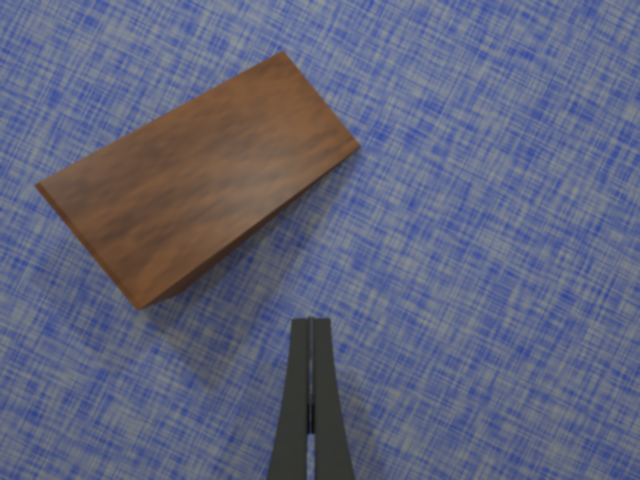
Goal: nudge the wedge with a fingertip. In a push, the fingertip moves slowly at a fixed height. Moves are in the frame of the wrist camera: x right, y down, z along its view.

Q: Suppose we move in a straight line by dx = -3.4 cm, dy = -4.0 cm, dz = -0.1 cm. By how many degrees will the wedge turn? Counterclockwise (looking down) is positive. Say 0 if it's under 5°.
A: 0

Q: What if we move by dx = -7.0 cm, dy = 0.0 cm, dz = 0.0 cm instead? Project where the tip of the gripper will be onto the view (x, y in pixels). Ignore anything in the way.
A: (116, 332)

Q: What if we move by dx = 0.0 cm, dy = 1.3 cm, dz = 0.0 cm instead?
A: (311, 369)

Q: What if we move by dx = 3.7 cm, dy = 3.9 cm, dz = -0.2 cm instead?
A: (415, 445)

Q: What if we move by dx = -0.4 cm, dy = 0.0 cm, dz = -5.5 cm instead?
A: (286, 389)

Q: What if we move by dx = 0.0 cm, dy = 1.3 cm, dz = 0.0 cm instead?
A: (311, 369)
